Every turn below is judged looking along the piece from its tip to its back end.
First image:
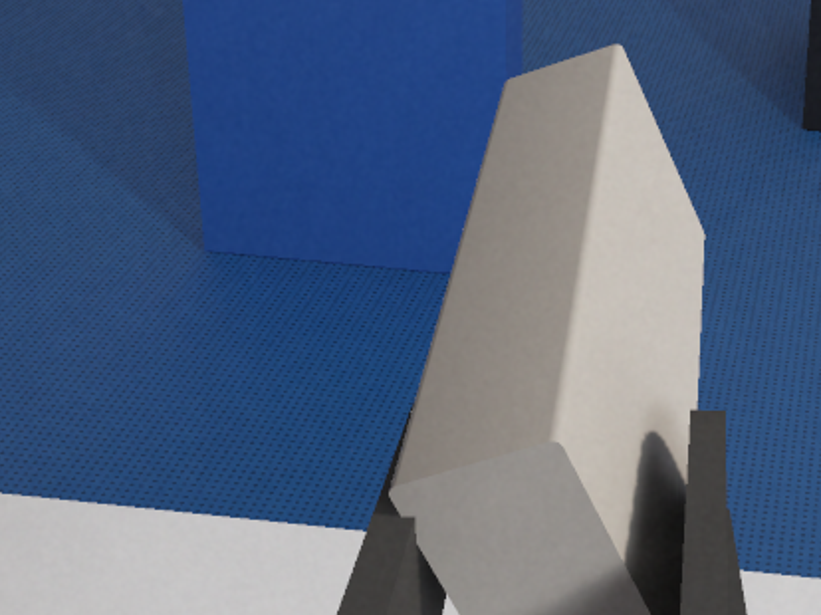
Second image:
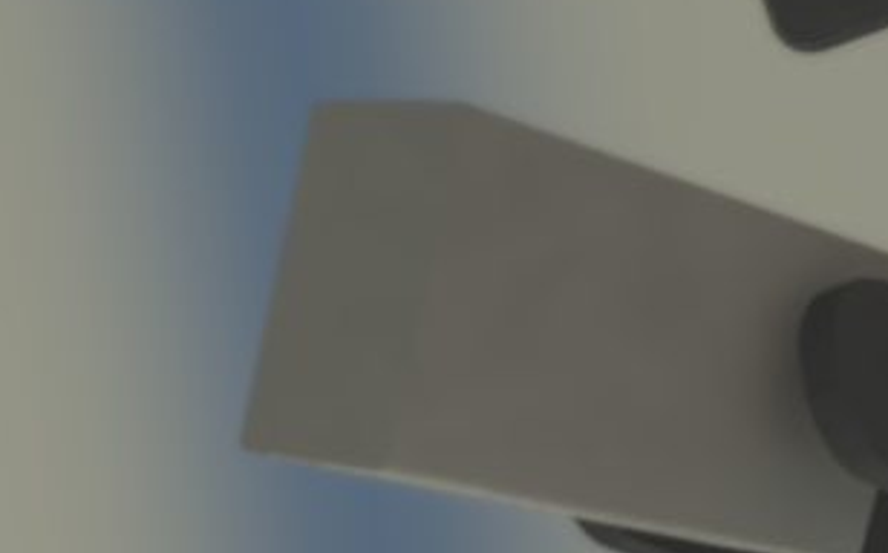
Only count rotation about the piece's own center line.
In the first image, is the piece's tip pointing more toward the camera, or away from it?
away
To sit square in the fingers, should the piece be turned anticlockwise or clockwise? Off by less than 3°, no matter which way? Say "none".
anticlockwise
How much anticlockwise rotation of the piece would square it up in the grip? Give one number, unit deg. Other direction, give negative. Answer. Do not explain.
+22.7
